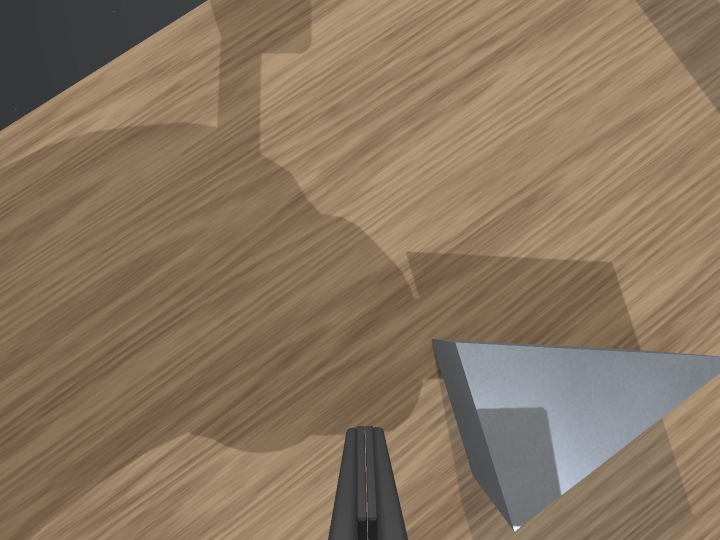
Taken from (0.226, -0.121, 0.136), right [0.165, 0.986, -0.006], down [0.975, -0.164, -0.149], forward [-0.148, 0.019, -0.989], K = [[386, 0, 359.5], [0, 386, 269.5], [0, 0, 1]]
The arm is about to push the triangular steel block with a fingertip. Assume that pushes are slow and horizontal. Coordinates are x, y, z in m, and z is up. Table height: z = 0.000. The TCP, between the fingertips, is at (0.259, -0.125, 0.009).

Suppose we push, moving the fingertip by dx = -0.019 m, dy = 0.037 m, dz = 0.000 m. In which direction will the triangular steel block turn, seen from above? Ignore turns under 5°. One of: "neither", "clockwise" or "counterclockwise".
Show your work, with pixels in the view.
The push goes from (365, 437) to (468, 357).
In the view, it goes mostly right.
The center of mass is at (538, 395). Projected to the push's height, it's at (526, 391).
The push's line passes above the center of mass.
Pushing right, above the center of mass, turns it clockwise.
Answer: clockwise
